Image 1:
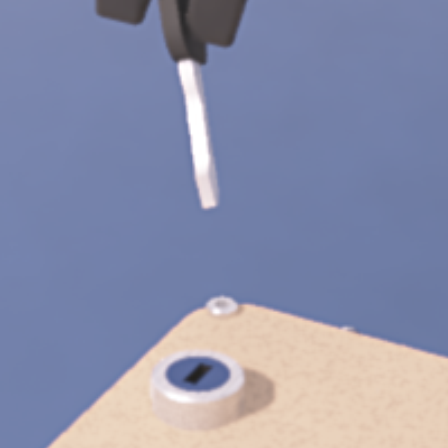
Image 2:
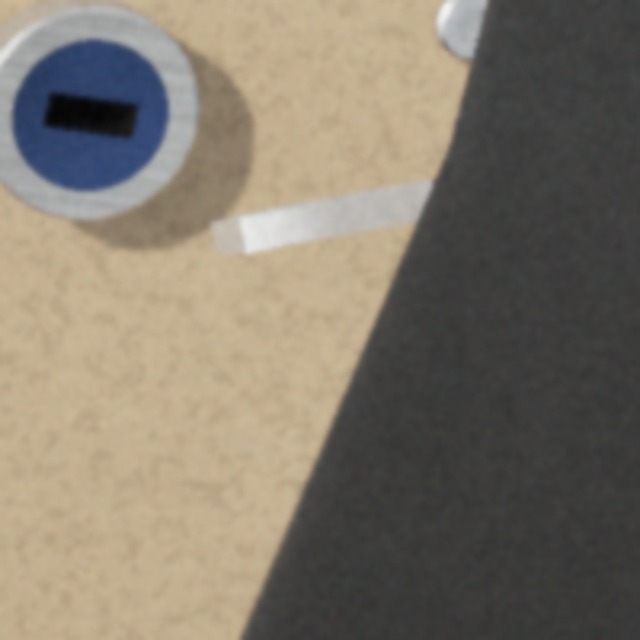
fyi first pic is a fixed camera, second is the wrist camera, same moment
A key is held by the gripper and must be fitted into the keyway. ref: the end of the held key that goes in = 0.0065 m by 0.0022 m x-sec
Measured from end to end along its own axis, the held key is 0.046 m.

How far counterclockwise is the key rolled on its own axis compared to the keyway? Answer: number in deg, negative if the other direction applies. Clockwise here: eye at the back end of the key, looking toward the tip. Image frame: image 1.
16
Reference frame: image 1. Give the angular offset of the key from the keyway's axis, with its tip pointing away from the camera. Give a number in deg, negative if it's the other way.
-33
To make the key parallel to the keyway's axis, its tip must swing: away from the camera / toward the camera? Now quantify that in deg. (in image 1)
away, 33 degrees
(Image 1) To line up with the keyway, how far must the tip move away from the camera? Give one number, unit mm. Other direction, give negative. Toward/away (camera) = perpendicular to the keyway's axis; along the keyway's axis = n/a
-2.5
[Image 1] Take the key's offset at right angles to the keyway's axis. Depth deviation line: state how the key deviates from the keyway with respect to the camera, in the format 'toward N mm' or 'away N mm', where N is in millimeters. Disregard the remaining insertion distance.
away 2.5 mm
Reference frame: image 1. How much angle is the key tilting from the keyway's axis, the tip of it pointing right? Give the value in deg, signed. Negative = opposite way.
8
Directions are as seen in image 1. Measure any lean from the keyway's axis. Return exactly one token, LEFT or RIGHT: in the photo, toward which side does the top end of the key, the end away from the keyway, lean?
LEFT
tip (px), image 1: [210, 206]
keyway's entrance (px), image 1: [197, 373]
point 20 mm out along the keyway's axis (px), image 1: [197, 282]
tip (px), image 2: [224, 236]
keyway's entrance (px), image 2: [91, 115]
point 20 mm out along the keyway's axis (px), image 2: [139, 170]
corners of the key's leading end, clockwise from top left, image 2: [210, 222], [232, 217], [239, 249], [217, 255]
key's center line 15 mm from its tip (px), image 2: [380, 208]
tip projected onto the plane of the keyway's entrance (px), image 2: [129, 132]
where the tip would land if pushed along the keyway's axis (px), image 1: [210, 366]
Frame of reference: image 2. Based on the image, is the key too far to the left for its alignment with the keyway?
No
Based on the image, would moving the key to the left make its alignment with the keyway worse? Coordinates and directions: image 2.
No
